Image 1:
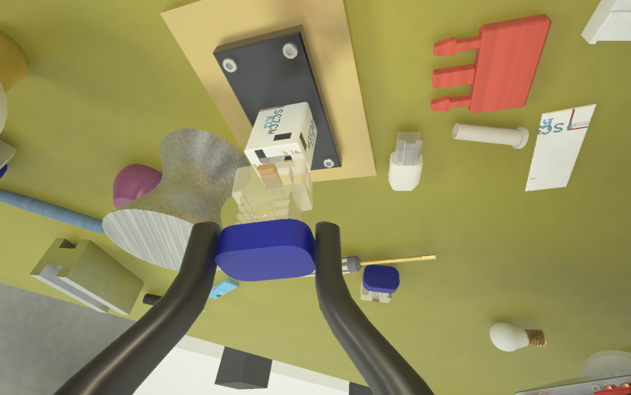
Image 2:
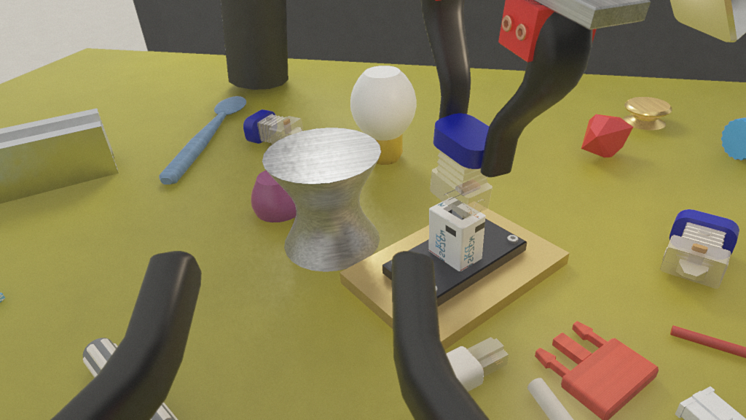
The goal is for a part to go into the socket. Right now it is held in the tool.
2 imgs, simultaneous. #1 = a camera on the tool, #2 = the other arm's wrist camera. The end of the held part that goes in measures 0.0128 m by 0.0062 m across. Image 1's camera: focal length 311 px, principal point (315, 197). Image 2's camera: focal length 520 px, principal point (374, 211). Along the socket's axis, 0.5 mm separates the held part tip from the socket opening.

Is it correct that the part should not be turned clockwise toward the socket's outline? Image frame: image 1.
Yes

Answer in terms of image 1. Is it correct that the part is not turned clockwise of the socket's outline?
No

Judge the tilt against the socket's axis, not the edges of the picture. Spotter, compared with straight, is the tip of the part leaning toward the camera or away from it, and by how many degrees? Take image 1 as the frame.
Away from the camera, 3°

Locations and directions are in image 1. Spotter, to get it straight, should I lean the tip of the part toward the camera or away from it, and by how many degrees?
Toward the camera, 3°

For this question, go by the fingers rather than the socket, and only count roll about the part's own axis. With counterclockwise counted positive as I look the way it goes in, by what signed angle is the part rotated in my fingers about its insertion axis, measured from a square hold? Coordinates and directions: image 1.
12°

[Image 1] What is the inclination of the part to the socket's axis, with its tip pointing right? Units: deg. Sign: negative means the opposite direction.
-6

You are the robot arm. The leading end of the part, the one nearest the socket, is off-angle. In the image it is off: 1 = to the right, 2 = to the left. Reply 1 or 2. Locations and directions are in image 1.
2

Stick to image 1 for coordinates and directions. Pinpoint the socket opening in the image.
(277, 162)

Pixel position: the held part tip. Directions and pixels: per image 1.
(277, 163)

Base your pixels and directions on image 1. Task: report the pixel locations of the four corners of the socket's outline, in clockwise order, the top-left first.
(259, 158), (290, 154), (295, 166), (266, 170)

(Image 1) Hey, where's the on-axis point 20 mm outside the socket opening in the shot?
(267, 200)

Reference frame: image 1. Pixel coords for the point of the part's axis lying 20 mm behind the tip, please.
(273, 201)

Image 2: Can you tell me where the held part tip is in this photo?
(456, 210)

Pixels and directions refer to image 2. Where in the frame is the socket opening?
(457, 211)

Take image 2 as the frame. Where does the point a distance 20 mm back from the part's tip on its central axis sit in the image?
(461, 178)

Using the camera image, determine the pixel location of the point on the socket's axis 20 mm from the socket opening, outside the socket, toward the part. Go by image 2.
(458, 177)

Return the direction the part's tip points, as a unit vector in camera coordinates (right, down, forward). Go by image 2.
[-0.01, 0.77, 0.64]

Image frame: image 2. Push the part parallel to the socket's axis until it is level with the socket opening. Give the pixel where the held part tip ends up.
(456, 211)

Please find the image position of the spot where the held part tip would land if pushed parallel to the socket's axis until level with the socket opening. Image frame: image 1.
(277, 162)
